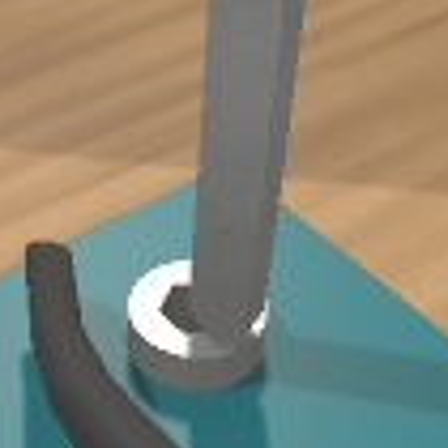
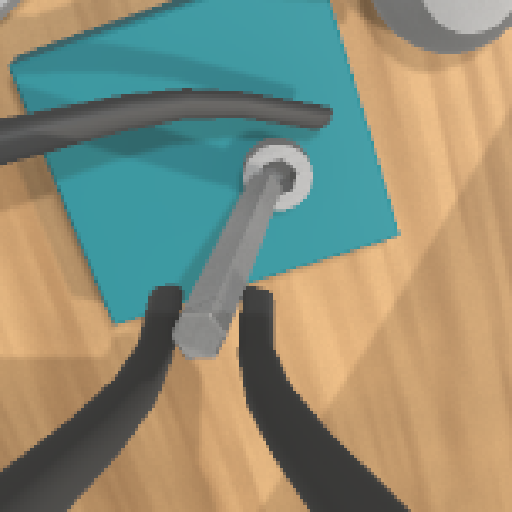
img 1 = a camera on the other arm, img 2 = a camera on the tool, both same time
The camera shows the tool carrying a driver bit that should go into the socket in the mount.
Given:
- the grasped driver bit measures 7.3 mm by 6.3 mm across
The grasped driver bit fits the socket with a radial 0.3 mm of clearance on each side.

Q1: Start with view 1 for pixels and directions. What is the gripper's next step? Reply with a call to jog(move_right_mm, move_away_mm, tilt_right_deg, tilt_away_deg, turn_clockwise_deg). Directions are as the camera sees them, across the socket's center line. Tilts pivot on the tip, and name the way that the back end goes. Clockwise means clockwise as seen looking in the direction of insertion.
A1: jog(-2.7, 1.9, 0, 11, -13)
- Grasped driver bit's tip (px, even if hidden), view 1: [225, 310]
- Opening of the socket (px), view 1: [198, 307]
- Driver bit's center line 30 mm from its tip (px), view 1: [248, 95]
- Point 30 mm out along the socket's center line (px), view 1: [219, 53]
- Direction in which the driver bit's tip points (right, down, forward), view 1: [0.09, 0.65, 0.76]
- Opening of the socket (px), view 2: [277, 177]
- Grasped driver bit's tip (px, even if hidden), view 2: [263, 188]
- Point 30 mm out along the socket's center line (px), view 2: [290, 234]
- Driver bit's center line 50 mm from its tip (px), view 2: [226, 271]
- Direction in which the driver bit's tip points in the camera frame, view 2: [0.14, -0.29, 0.95]
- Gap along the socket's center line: 1.8 mm
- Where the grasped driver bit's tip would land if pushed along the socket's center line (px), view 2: [262, 185]
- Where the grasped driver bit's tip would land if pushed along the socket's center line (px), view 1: [224, 324]
